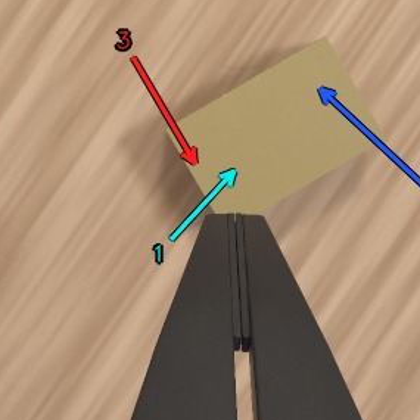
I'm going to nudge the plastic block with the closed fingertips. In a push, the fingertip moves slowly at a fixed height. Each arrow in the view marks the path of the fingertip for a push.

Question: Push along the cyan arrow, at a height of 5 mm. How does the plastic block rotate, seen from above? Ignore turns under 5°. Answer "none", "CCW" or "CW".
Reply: none
